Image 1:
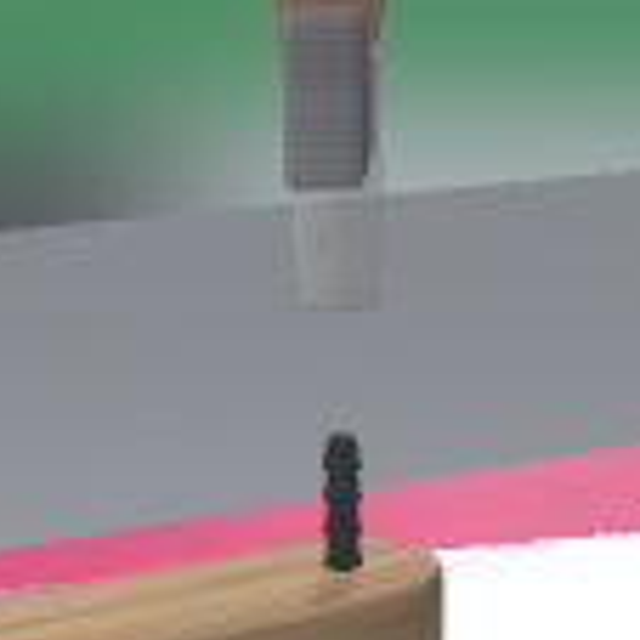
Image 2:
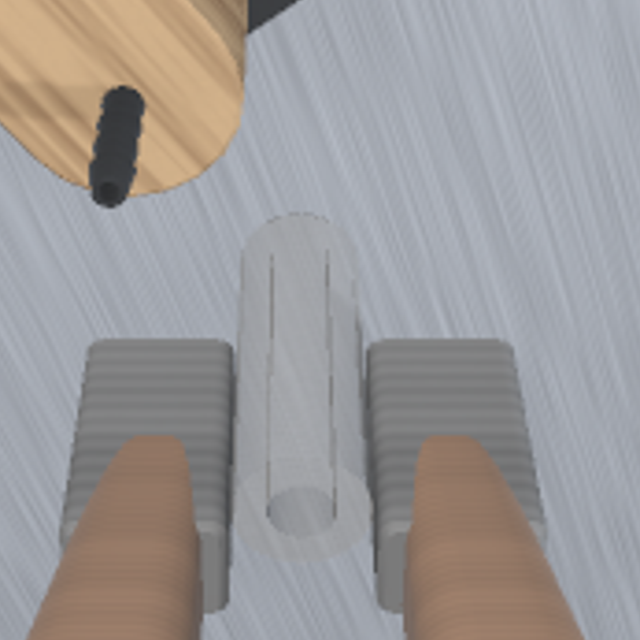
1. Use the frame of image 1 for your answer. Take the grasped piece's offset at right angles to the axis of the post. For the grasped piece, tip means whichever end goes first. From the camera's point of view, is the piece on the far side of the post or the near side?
The far side

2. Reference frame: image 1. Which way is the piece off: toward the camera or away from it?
Away from the camera, 16 mm.
